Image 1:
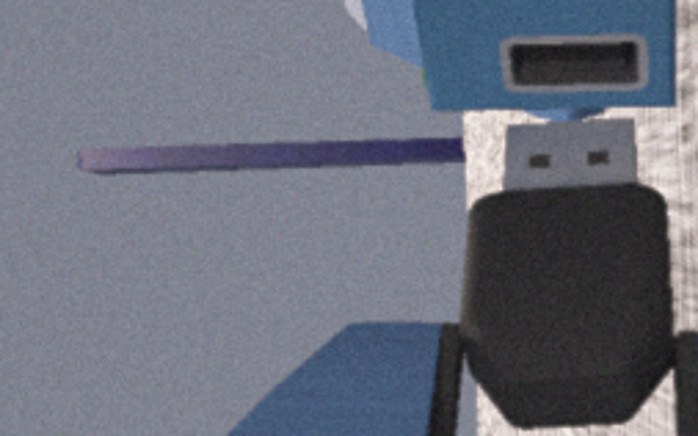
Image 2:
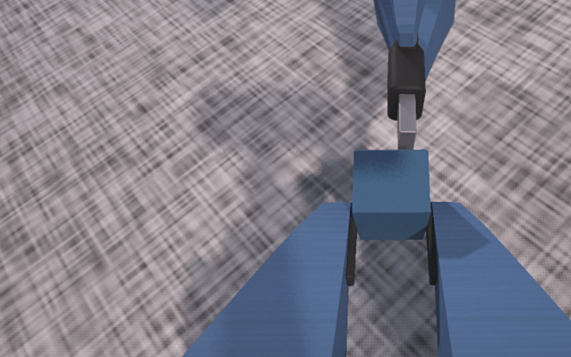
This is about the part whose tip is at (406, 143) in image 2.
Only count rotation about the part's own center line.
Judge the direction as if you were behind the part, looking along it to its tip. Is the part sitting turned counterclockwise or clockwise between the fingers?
counterclockwise
